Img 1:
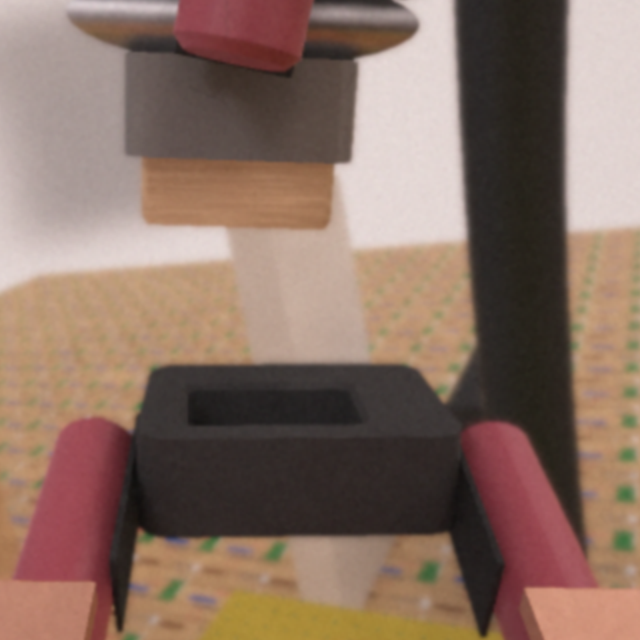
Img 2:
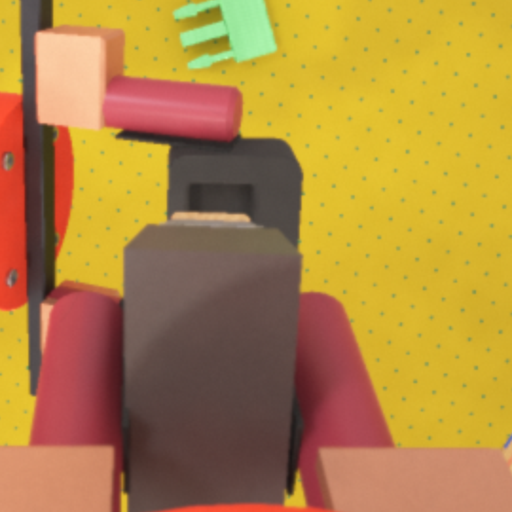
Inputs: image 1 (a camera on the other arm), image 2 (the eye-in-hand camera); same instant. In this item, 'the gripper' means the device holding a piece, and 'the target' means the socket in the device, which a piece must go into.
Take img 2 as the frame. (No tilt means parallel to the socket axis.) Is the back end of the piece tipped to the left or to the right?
left
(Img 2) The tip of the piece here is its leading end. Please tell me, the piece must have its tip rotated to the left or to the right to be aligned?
To the left.
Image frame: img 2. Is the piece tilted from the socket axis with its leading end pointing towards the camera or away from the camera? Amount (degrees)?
Towards, 2°
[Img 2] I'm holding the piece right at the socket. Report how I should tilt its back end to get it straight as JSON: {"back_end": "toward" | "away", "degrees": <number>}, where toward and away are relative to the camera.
{"back_end": "toward", "degrees": 2}
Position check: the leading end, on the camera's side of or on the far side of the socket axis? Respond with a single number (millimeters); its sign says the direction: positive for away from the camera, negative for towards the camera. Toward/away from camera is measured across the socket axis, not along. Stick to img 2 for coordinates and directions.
-6.7
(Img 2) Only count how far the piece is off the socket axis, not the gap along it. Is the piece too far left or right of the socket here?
left
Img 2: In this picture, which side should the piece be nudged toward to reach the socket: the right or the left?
It should be nudged toward the right.
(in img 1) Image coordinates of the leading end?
(234, 217)
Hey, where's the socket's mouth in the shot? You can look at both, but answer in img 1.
(271, 402)
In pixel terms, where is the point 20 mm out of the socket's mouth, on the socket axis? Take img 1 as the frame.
(273, 281)
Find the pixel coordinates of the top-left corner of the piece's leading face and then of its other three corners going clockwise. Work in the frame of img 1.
(153, 206), (313, 211), (326, 230), (144, 225)
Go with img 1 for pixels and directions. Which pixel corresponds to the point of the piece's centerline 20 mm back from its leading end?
(240, 78)
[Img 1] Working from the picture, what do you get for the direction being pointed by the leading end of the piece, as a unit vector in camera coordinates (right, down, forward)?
[-0.04, 0.97, 0.25]
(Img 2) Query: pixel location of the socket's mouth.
(220, 237)
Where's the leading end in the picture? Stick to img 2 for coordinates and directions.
(209, 270)
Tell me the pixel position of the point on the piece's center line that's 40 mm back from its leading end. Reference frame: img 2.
(207, 395)
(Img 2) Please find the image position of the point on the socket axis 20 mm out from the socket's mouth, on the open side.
(226, 274)
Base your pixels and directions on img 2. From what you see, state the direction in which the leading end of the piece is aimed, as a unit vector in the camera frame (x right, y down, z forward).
[0.11, -0.33, 0.94]
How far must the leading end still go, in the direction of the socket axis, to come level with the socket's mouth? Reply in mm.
30.7 mm
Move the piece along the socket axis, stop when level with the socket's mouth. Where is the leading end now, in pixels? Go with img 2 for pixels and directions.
(203, 213)
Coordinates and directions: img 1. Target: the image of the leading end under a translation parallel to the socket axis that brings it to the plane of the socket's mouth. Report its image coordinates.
(234, 413)
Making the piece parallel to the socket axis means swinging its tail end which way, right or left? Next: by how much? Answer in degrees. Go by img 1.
Left, 2°
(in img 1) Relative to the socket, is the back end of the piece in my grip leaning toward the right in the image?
Yes
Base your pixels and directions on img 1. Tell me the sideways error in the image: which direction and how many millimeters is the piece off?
Left, 5.9 mm
